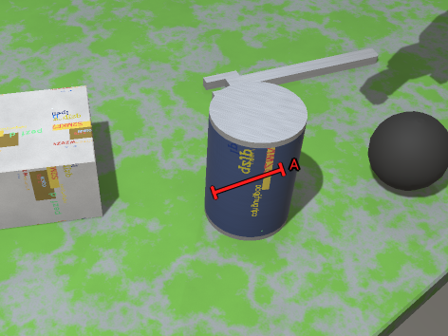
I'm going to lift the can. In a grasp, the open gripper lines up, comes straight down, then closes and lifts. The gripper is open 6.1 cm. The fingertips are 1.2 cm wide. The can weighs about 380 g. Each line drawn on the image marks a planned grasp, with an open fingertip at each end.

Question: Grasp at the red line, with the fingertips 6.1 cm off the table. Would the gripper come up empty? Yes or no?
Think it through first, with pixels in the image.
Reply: Open fingertips: (214, 192) and (281, 169)
Way in: a finger hits the can at (285, 116).
Answer: Yes
